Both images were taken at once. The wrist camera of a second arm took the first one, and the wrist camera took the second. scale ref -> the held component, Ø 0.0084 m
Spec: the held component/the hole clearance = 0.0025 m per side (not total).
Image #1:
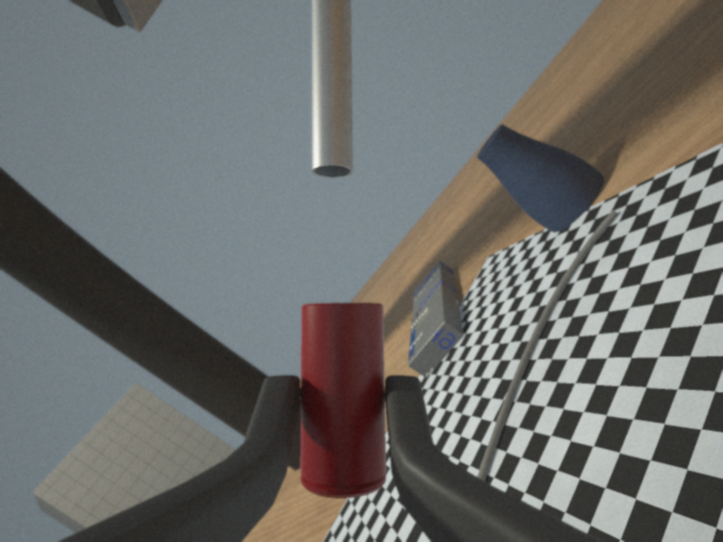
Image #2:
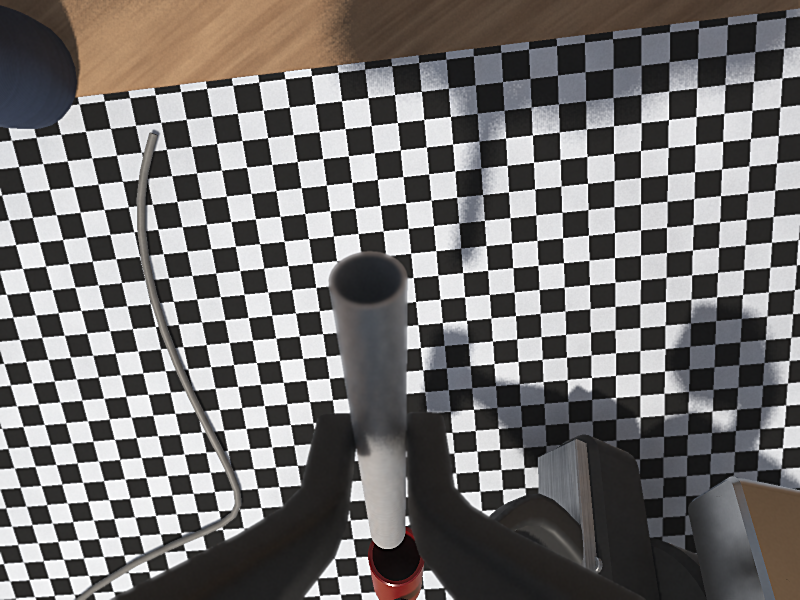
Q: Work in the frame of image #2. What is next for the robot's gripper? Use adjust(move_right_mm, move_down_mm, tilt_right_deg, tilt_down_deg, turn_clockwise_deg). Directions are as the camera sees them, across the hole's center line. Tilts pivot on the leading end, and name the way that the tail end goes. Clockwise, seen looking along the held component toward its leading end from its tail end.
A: adjust(1.7, -1.6, 0, 0, 0)
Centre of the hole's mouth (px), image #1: (342, 304)
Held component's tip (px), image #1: (332, 171)
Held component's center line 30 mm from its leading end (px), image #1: (331, 35)
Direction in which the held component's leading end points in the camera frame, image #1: [0.01, 0.99, -0.12]
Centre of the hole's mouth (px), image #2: (396, 553)
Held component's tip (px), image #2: (387, 529)
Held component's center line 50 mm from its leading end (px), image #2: (380, 434)
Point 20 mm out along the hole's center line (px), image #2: (395, 531)
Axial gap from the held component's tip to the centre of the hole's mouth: 27.3 mm
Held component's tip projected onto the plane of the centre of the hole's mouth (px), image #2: (390, 560)
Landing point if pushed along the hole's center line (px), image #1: (333, 304)
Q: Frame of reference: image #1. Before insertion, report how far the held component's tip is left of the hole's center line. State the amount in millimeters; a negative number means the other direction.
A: 1.8
